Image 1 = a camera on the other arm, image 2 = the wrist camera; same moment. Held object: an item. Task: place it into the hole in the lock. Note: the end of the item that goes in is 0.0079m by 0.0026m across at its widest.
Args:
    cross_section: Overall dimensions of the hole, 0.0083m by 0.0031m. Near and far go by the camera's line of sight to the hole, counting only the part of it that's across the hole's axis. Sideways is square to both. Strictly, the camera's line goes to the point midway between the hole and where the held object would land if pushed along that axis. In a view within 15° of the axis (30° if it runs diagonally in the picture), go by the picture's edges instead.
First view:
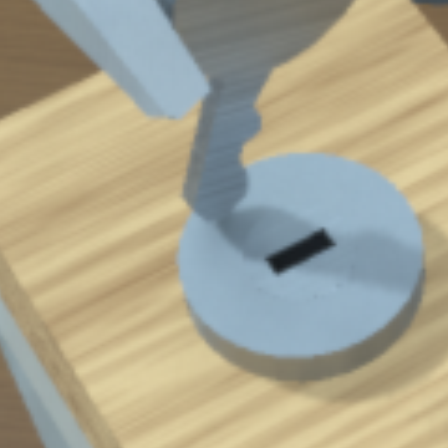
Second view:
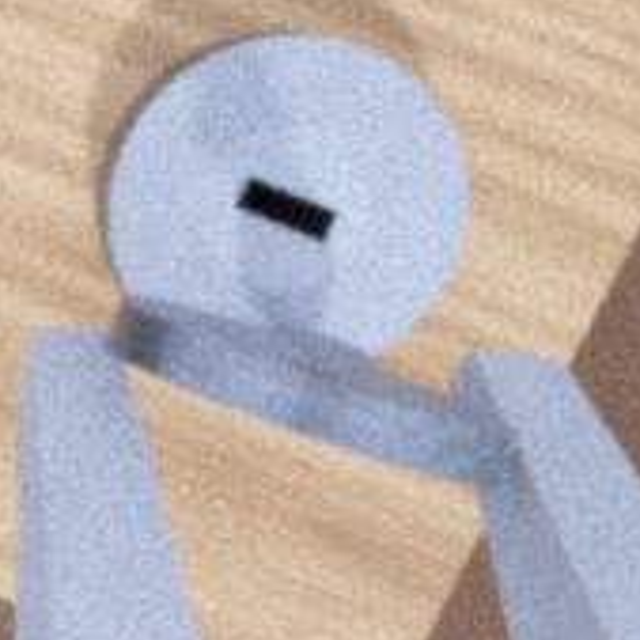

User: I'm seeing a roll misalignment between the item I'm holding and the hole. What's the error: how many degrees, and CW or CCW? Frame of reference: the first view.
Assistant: 5° CCW

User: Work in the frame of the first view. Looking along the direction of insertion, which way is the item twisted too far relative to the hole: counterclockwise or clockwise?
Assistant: counterclockwise

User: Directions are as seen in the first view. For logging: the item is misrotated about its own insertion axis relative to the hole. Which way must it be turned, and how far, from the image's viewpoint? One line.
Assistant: clockwise 5 degrees

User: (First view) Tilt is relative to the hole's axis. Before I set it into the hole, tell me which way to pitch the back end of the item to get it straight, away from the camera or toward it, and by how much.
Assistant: Toward the camera by 7°

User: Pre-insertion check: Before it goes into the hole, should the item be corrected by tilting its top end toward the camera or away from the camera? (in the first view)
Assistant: Its top end should be tilted 7° toward the camera.

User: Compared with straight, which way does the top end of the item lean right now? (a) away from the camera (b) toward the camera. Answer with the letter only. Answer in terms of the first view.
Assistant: a

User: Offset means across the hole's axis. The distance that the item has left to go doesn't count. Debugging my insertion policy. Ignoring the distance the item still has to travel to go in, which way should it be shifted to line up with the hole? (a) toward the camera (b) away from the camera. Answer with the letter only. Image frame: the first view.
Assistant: a

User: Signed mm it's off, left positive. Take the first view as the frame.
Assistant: 9.8 mm

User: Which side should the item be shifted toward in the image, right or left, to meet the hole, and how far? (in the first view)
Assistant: Right, 9.8 mm

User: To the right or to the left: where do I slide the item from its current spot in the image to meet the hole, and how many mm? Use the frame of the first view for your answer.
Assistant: To the right, 9.8 mm

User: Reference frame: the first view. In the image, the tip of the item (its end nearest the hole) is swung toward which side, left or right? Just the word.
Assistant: left

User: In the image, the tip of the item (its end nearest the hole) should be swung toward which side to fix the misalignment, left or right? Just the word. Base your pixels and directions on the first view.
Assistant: right

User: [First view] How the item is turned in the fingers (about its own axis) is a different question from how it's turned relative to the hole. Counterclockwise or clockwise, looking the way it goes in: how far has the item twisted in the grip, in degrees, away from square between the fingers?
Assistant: clockwise, 16 degrees
